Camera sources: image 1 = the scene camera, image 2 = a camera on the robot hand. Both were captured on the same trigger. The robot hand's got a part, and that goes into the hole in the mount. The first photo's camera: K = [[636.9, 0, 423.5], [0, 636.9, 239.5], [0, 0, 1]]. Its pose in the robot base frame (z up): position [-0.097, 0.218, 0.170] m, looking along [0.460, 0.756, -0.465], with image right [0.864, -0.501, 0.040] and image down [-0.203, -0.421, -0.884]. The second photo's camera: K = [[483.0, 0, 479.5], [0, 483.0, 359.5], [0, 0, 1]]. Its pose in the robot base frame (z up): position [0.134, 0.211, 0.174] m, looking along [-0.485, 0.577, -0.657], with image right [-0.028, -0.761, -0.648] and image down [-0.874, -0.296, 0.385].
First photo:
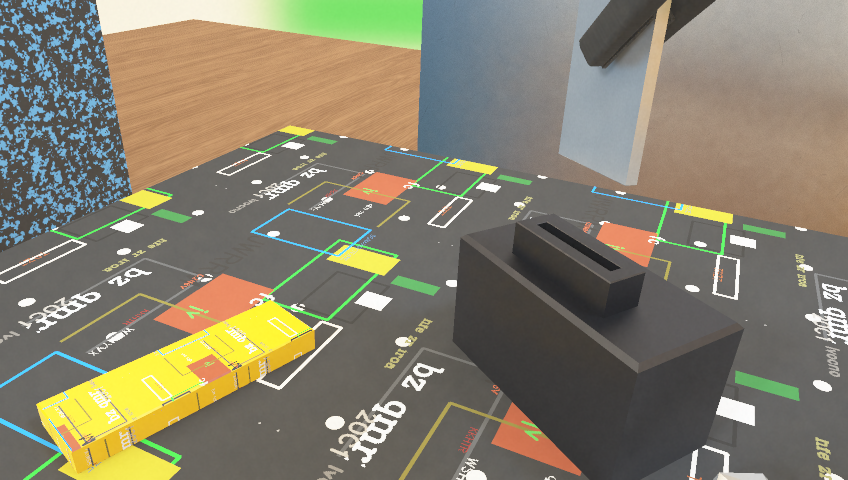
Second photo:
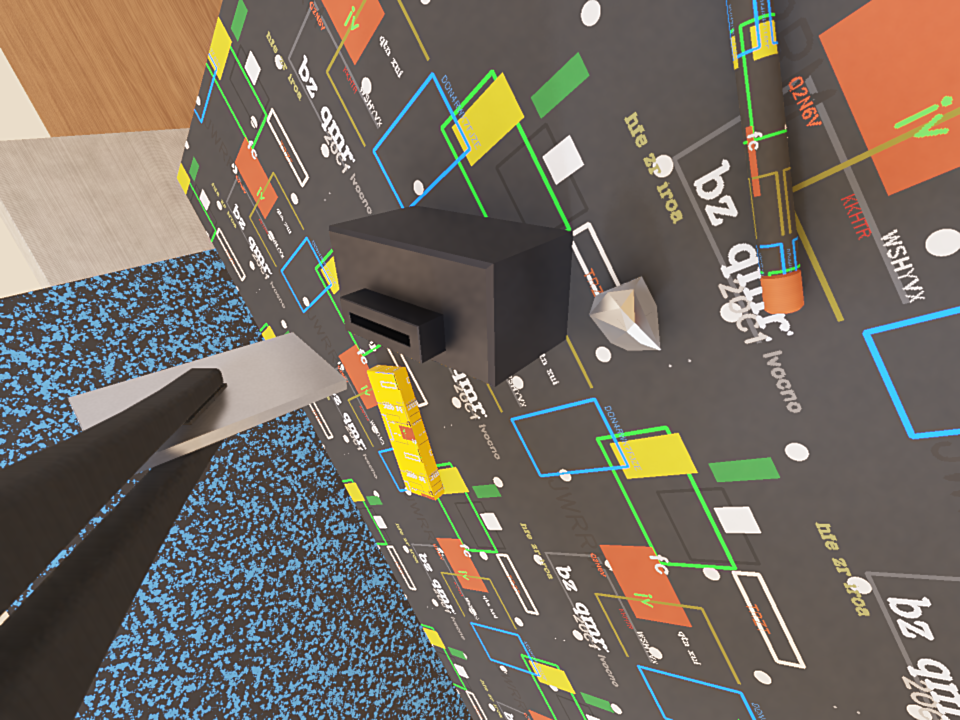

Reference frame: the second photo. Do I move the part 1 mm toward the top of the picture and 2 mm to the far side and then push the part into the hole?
Not yet. Swing the part's rear end 5° toward the bottom of the picture, pivoting on its leading end. Turn it 9° counterclockwise, as seen from its rear end. Then make that move, and guide it straight in.
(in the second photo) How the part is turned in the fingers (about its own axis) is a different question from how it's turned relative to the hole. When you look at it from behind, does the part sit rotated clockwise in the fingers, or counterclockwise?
clockwise
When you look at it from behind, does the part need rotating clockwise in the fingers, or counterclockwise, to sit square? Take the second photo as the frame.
counterclockwise
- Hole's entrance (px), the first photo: [576, 244]
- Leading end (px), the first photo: [594, 168]
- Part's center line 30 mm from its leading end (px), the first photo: [609, 74]
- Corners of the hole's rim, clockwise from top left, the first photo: [536, 224], [547, 221], [621, 267], [610, 271]
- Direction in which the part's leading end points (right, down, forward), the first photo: [-0.05, 0.92, 0.38]
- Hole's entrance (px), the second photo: [378, 328]
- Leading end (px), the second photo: [318, 359]
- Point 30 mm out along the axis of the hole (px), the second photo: [313, 356]
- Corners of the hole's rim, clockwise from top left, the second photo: [348, 312], [409, 335], [410, 347], [350, 322]
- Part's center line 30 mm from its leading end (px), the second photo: [233, 388]
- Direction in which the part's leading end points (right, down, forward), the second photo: [0.70, -0.31, 0.64]
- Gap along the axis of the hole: 29 mm
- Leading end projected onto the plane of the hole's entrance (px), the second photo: [382, 331]
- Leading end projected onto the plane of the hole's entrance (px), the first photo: [580, 247]
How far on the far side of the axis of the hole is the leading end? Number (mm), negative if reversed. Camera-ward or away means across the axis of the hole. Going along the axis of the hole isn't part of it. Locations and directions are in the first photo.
-2
